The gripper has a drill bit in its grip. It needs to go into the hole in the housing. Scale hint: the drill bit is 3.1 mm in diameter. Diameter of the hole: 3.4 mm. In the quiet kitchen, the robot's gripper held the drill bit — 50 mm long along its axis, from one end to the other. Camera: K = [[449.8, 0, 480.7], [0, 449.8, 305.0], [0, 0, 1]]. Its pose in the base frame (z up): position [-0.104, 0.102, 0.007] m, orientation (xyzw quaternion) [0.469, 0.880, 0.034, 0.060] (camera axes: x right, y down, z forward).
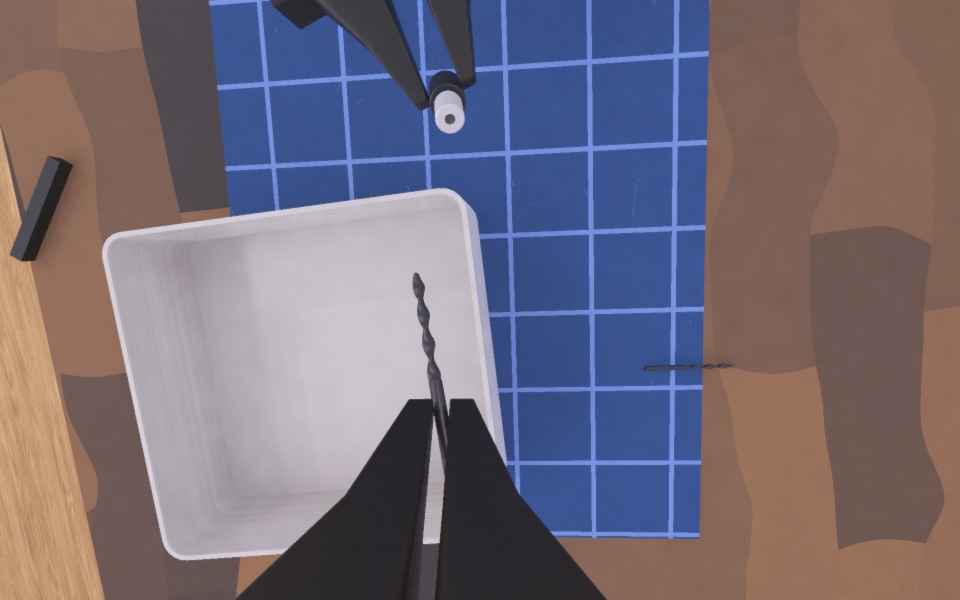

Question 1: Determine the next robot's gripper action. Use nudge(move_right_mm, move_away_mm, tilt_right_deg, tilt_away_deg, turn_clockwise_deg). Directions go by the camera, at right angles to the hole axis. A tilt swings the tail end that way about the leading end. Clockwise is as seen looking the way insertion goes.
nudge(11.9, -15.7, -7, -18, 0)

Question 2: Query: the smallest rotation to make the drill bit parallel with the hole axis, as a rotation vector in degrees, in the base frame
[16, -12, -1]

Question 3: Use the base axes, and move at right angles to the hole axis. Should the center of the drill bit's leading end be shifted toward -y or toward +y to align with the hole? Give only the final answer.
+y

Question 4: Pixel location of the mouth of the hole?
(450, 119)

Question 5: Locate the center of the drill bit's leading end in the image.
(416, 275)

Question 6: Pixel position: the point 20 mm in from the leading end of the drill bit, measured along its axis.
(429, 348)

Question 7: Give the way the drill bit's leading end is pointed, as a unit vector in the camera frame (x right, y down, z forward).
[-0.21, -0.87, 0.44]

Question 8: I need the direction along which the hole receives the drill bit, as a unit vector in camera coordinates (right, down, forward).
[-0.10, -0.70, 0.71]

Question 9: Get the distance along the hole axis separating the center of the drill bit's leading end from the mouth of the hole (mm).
57

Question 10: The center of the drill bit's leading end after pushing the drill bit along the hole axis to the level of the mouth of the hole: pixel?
(416, 166)
